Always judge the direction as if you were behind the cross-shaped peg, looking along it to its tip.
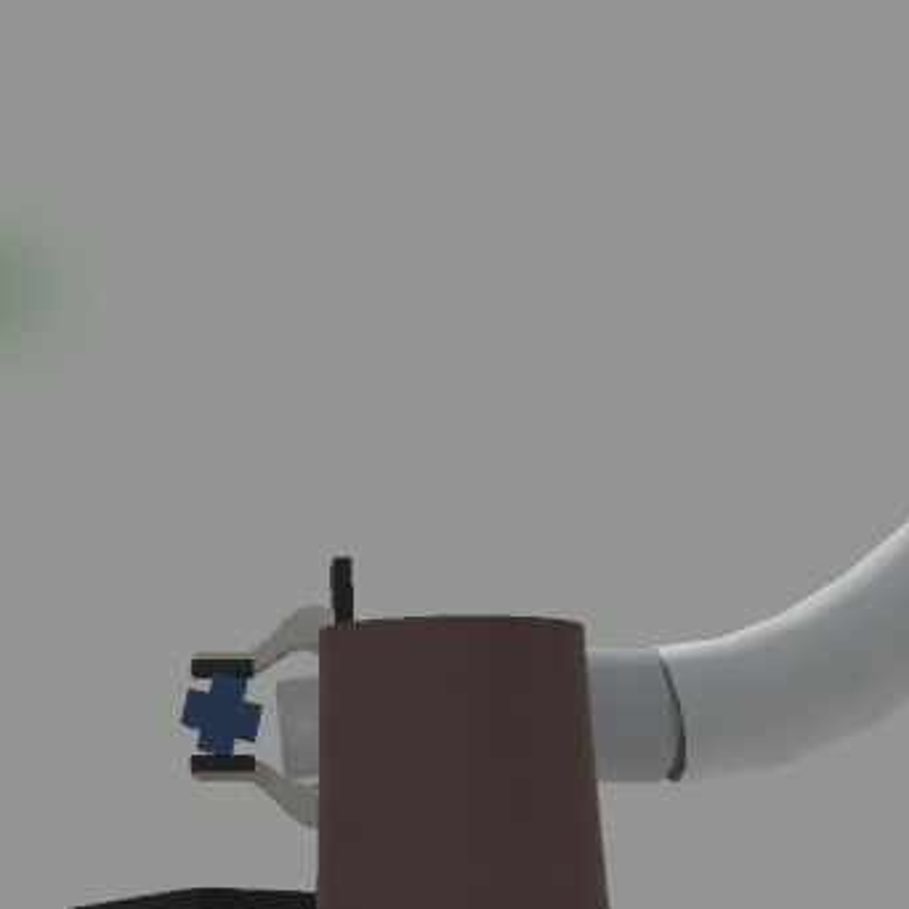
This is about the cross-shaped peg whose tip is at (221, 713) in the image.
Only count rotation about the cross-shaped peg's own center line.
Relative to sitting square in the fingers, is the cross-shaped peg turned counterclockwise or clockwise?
counterclockwise

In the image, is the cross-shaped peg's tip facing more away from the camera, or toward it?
toward
